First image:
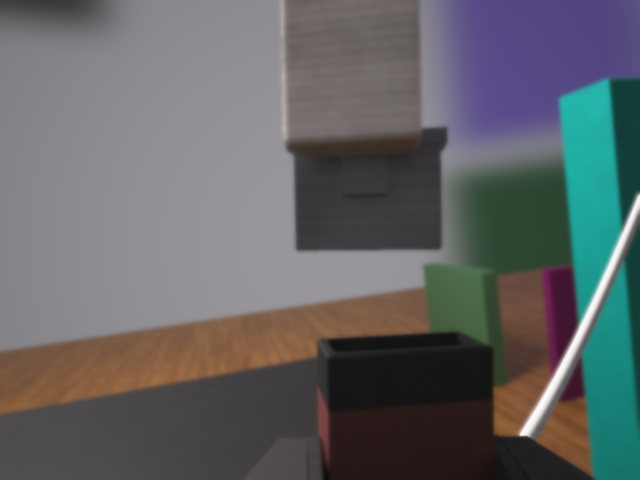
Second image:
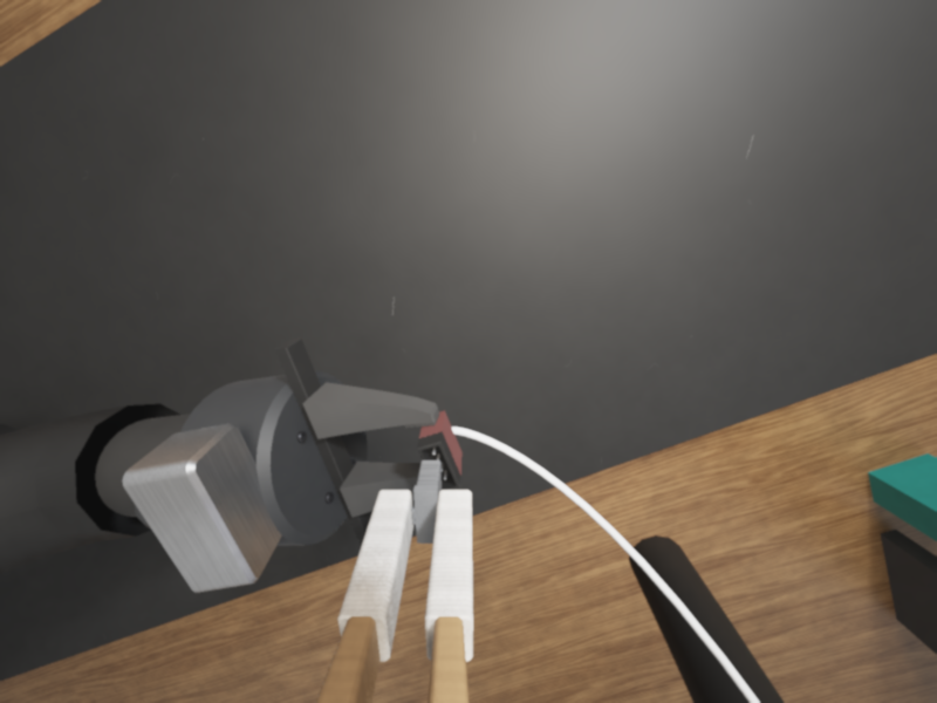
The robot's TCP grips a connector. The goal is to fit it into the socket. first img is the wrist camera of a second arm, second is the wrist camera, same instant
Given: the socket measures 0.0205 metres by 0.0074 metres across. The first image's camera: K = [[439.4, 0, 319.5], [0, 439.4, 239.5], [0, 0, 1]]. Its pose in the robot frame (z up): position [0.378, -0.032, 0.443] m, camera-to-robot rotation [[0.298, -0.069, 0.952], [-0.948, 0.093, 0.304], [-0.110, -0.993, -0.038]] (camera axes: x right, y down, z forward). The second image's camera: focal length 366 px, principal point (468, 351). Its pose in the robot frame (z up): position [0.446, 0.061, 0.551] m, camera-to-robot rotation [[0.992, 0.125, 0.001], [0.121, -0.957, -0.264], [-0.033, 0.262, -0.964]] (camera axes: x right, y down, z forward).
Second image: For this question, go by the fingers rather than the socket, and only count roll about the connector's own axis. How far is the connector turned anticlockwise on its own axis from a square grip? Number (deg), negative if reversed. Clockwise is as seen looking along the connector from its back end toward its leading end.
0.0
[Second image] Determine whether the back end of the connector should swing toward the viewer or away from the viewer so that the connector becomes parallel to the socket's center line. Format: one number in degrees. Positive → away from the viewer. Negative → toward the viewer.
-0.2
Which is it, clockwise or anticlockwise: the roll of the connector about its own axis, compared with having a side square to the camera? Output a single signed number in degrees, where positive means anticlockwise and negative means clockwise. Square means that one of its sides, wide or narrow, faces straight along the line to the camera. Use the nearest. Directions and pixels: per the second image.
8.8
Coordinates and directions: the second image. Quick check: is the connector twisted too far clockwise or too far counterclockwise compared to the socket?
clockwise
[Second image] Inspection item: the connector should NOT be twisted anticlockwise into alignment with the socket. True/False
False
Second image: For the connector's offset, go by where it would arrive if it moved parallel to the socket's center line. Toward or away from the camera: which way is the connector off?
Toward the camera
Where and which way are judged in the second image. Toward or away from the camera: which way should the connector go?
Away from the camera
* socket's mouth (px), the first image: (400, 341)
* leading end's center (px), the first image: (367, 249)
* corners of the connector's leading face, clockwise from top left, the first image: (294, 251), (304, 248), (438, 247), (442, 249)
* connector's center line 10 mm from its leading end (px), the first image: (366, 178)
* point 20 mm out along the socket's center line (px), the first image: (398, 202)
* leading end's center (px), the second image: (431, 483)
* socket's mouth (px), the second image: (439, 468)
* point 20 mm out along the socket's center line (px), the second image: (435, 506)
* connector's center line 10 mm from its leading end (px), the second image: (428, 504)
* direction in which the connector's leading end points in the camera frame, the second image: [0.01, -0.35, 0.94]
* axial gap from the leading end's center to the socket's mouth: 1.34 cm
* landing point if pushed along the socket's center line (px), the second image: (435, 459)
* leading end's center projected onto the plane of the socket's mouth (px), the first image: (369, 343)
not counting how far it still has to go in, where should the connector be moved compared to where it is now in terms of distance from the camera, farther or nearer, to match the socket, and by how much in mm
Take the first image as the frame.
farther, 1.3 mm
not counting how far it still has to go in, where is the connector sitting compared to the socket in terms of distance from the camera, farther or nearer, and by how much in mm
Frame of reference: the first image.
nearer, 1.3 mm
